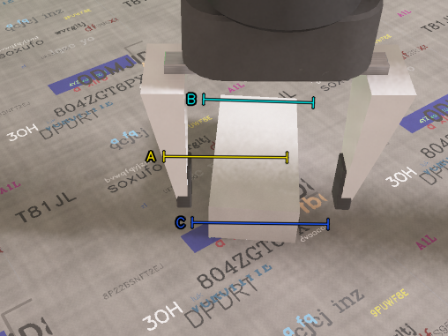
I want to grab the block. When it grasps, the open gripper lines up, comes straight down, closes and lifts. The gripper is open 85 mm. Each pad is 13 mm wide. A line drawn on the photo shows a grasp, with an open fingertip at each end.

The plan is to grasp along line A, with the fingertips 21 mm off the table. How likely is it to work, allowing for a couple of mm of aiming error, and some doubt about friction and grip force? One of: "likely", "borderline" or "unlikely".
unlikely
